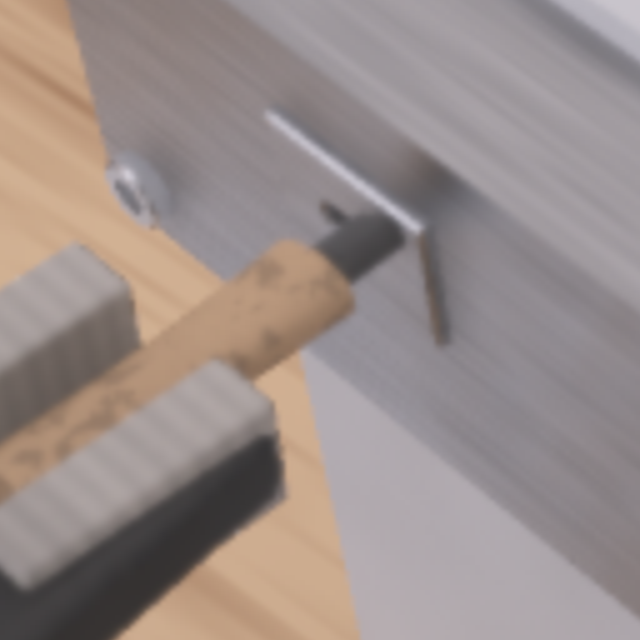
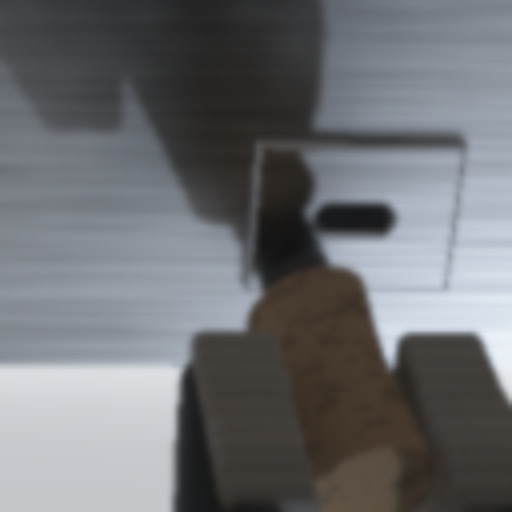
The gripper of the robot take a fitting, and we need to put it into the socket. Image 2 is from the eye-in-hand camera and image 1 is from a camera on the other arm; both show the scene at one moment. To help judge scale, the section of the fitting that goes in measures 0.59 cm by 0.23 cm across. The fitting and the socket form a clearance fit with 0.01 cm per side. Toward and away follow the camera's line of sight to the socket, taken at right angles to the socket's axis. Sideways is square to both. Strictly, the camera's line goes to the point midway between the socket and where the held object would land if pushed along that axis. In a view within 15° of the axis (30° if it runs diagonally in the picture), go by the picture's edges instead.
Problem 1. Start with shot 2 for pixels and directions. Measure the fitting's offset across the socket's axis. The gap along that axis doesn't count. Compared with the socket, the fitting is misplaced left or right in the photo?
Left
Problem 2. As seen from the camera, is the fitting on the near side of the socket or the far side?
far
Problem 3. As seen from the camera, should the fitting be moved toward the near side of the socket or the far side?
near
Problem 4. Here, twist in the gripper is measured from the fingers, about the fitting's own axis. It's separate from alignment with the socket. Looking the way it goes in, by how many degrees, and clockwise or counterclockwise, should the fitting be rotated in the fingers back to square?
It should be rotated 29° clockwise back to square.
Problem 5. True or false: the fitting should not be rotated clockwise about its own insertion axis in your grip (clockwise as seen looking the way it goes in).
False
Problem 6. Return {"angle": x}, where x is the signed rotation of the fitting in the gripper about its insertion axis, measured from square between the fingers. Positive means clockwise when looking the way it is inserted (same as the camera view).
{"angle": -29}
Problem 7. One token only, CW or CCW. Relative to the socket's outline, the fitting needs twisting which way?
CW
